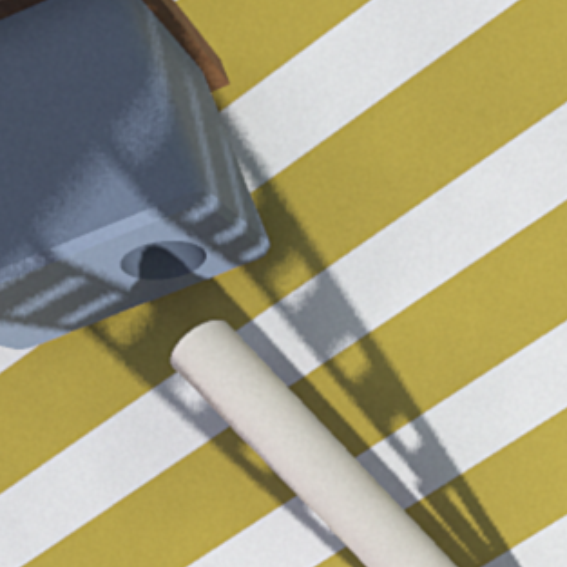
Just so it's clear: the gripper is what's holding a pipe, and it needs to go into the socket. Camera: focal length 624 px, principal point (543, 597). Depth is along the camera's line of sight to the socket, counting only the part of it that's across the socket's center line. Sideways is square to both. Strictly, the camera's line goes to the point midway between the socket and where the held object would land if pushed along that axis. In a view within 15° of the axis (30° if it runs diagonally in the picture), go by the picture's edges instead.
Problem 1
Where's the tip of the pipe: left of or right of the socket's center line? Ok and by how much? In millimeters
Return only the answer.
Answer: right, 0.1 mm

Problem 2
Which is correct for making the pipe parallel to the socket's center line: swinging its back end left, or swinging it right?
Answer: left

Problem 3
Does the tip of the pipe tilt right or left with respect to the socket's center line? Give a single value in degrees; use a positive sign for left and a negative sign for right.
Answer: 22

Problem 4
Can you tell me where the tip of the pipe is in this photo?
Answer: (201, 346)

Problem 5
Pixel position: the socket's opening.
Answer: (164, 261)

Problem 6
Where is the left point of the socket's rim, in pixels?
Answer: (121, 268)

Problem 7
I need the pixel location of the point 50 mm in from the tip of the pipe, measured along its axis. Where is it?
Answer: (392, 545)

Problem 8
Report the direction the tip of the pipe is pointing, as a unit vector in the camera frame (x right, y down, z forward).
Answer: [-0.67, -0.73, -0.15]

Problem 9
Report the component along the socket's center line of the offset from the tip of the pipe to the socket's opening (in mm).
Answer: 15.2 mm

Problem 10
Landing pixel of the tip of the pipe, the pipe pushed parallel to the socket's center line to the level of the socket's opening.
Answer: (166, 262)
